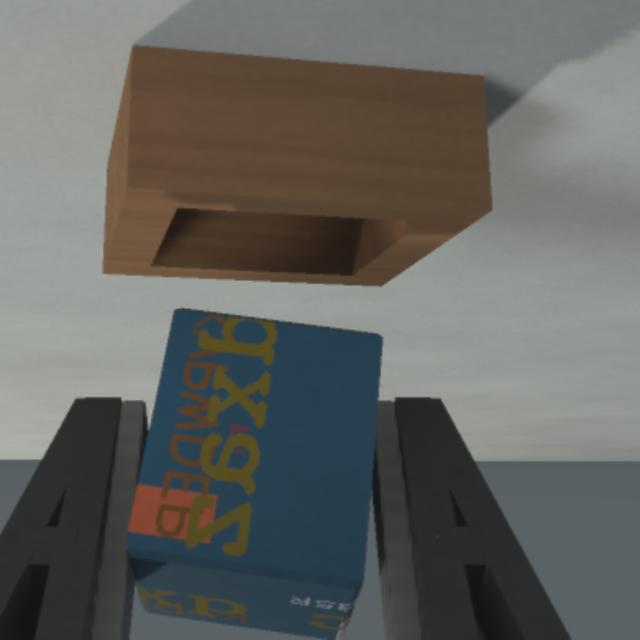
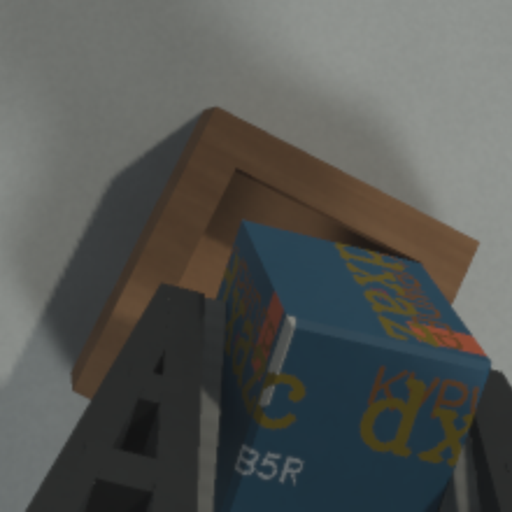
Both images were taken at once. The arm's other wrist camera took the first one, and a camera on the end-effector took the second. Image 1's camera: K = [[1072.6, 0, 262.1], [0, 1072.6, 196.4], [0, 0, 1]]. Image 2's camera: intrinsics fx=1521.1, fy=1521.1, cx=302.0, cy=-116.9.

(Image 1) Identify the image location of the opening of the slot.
x=275, y=245
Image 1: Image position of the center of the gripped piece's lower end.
x=275, y=363
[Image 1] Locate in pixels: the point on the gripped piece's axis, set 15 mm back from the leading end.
x=254, y=512
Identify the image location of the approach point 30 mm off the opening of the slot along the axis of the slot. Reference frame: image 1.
x=276, y=554
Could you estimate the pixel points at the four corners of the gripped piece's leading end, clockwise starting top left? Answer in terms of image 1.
x=182, y=307, x=376, y=333, x=357, y=412, x=189, y=389
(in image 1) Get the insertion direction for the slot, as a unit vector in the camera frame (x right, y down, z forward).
[0.00, -0.96, 0.29]
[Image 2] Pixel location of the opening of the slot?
x=282, y=314
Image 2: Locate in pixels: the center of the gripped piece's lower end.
x=301, y=328
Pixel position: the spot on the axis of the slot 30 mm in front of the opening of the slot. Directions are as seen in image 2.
x=335, y=348
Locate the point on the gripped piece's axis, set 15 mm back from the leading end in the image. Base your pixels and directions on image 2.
x=336, y=401
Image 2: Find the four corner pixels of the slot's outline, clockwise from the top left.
x=236, y=167, x=422, y=263, x=330, y=464, x=136, y=367
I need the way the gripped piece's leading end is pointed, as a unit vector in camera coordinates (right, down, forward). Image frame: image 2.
[-0.21, -0.16, 0.96]
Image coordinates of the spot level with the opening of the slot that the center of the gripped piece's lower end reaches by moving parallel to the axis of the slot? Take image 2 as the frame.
x=282, y=316
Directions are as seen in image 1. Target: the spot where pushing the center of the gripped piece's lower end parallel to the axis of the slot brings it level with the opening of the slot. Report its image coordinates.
x=275, y=245
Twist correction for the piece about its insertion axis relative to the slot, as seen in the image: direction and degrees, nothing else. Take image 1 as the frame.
clockwise 12°
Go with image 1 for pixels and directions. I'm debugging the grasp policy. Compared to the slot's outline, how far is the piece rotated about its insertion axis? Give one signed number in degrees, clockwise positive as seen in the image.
-12°
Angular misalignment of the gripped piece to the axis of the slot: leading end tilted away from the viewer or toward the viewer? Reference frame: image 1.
away
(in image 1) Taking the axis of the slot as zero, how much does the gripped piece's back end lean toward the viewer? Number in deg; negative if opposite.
18
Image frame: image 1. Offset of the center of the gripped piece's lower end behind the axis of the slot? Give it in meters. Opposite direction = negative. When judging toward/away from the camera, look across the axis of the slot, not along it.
-0.0002
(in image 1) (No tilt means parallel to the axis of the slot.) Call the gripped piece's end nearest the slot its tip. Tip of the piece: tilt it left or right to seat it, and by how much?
Left by 8°
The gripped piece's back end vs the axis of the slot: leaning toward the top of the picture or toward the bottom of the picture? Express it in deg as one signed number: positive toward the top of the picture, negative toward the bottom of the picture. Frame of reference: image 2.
-19
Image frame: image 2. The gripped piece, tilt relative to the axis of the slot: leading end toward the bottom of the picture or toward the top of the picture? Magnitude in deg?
19° up
